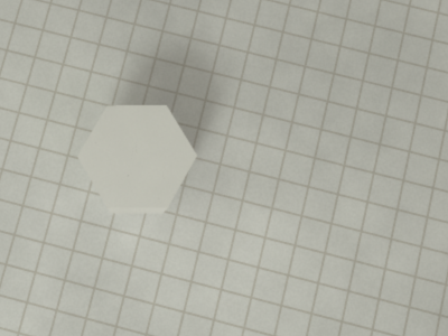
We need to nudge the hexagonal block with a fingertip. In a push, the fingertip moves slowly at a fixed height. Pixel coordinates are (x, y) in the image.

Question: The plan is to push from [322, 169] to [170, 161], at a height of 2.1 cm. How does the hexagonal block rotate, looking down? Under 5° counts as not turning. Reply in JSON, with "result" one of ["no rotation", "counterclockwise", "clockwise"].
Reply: {"result": "no rotation"}
